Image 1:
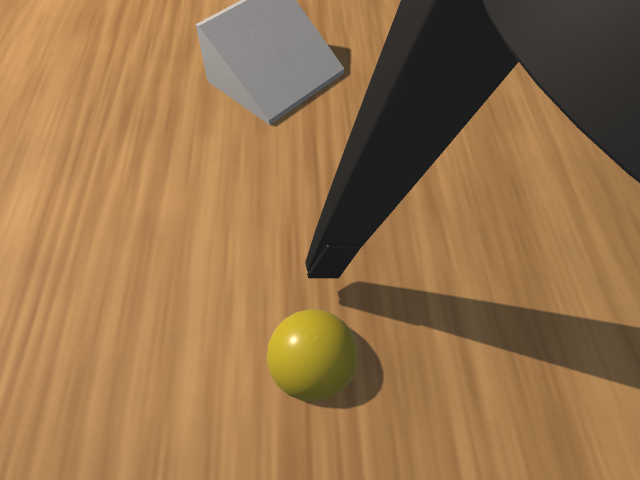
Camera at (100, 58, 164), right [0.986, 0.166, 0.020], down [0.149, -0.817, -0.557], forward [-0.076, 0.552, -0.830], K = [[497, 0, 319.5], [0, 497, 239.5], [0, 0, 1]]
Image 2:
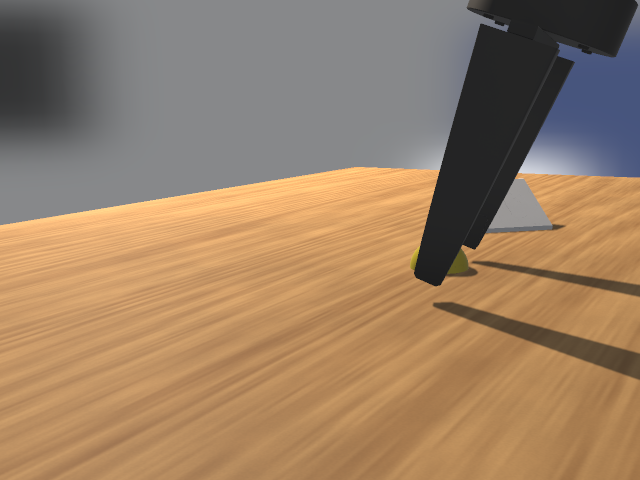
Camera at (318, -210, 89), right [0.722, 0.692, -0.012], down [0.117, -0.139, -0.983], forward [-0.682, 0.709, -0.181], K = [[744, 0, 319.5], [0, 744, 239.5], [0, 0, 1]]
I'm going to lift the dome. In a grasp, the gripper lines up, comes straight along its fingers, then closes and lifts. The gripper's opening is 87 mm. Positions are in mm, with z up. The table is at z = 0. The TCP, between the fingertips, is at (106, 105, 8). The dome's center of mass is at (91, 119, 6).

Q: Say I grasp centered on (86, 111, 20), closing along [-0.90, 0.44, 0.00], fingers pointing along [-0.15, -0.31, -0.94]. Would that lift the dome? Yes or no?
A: No
